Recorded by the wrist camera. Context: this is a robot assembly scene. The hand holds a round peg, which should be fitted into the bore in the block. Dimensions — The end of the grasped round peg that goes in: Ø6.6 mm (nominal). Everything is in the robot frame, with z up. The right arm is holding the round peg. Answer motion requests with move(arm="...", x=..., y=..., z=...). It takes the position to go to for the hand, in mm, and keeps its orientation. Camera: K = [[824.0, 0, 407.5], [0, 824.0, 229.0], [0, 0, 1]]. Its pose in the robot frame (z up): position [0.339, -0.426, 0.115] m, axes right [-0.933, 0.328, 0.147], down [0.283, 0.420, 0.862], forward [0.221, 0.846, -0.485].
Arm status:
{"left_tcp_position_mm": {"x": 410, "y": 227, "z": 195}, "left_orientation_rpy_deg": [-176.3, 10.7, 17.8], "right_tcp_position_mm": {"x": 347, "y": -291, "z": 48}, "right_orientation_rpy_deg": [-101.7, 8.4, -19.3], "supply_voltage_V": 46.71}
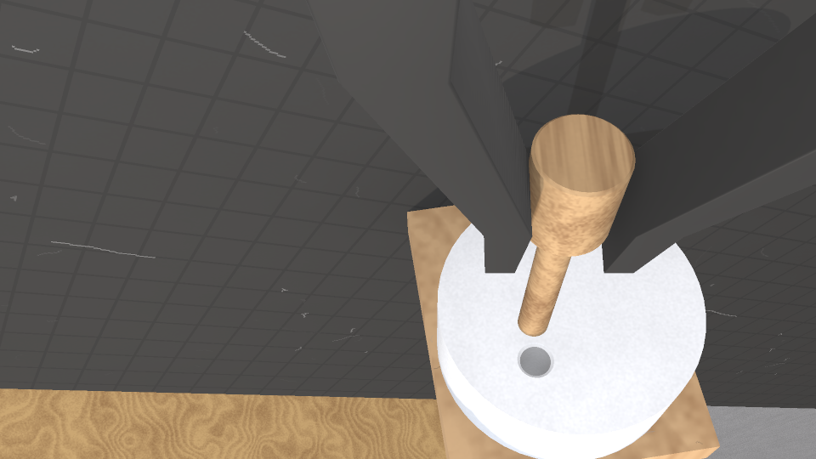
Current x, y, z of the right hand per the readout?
{"x": 347, "y": -291, "z": 48}
